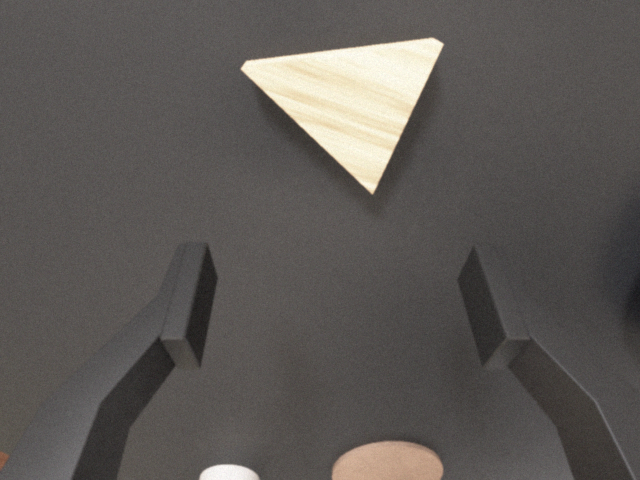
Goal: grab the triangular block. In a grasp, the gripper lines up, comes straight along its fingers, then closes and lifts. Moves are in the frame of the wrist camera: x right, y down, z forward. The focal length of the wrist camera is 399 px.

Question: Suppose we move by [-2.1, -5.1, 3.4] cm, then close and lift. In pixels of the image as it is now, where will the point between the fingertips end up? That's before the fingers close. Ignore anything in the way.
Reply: [286, 138]

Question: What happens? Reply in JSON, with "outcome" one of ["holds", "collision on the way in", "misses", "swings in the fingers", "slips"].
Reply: {"outcome": "collision on the way in"}

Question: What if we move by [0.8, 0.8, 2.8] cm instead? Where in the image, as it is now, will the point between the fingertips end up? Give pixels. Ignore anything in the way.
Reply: [354, 275]

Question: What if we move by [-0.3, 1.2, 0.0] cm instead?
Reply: [332, 296]

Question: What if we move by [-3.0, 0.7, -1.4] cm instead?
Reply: [244, 287]
